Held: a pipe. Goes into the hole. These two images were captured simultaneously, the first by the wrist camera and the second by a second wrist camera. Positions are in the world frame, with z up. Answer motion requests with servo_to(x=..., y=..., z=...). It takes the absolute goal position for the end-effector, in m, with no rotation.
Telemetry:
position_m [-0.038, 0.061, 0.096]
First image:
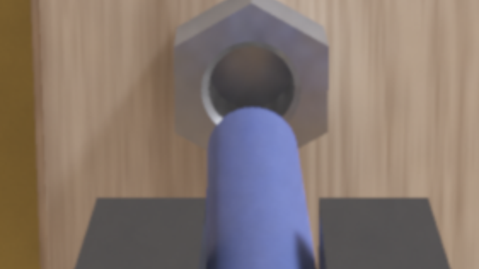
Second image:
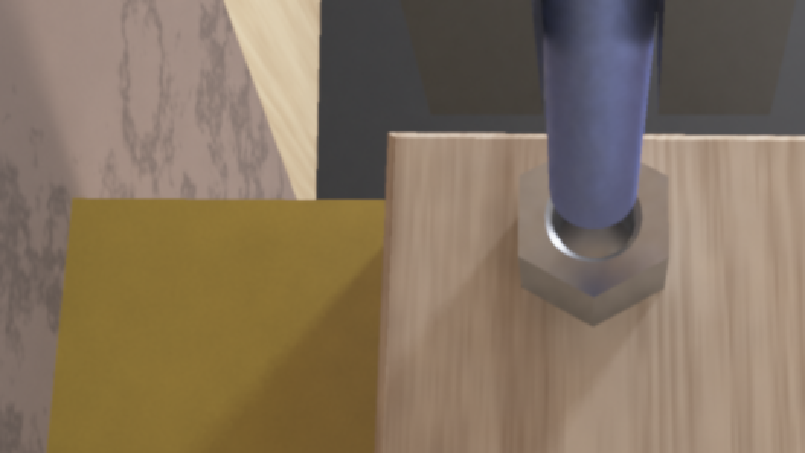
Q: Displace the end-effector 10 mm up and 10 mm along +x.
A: servo_to(x=-0.028, y=0.061, z=0.106)
